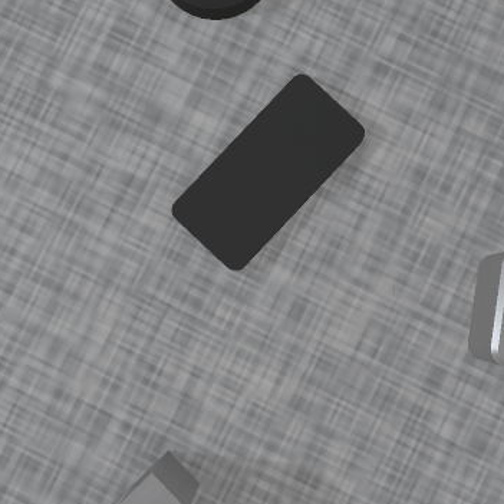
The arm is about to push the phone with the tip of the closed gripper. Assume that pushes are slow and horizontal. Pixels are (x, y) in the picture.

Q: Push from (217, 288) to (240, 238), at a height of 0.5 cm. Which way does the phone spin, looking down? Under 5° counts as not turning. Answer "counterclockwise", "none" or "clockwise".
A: none
